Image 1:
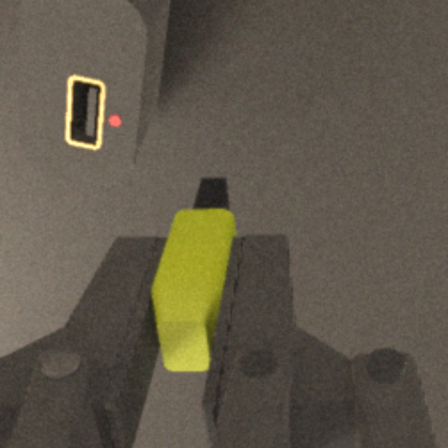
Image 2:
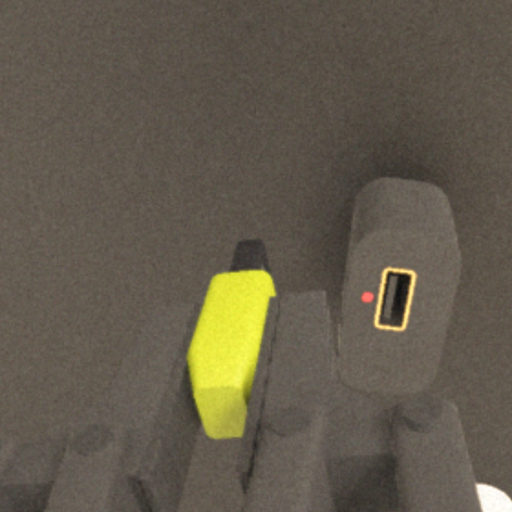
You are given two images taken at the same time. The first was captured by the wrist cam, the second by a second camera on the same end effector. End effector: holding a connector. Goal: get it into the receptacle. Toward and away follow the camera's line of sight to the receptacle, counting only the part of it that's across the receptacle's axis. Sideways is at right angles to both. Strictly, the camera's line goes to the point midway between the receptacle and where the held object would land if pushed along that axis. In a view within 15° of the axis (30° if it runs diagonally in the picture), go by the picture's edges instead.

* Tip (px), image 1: (217, 205)
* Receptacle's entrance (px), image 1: (85, 113)
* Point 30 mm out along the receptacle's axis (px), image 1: (31, 206)
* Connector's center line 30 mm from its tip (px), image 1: (192, 312)
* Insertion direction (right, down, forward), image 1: [0.00, -0.58, 0.81]
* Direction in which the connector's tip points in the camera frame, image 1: [0.00, -0.55, 0.83]
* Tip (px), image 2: (257, 268)
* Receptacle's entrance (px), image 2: (394, 299)
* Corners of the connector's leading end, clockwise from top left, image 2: (237, 240), (263, 237), (276, 295), (251, 297)
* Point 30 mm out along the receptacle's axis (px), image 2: (399, 398)
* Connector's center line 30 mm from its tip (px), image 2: (231, 377)
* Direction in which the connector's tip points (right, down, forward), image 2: [0.00, -0.55, 0.83]
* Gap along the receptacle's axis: 8.6 mm
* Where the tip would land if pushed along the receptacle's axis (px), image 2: (263, 245)
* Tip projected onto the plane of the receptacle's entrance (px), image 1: (222, 181)
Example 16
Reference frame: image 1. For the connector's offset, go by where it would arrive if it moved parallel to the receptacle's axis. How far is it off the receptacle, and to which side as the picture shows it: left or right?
27.1 mm to the right
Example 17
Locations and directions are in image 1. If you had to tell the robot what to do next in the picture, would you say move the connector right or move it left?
I'd say move it left.
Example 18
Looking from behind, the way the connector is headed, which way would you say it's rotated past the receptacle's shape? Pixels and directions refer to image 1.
Counterclockwise.
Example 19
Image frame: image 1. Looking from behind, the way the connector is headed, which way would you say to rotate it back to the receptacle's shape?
Clockwise.
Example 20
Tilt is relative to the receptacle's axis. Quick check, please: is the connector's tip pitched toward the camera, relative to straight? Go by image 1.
No
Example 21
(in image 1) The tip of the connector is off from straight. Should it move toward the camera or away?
toward
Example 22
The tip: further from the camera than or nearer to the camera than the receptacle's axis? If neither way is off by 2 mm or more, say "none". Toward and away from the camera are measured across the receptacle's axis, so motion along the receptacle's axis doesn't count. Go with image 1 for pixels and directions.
Further
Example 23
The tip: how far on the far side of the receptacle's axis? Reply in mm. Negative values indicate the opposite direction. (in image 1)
3.1
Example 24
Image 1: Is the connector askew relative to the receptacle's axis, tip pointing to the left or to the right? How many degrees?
Right, 1 degree
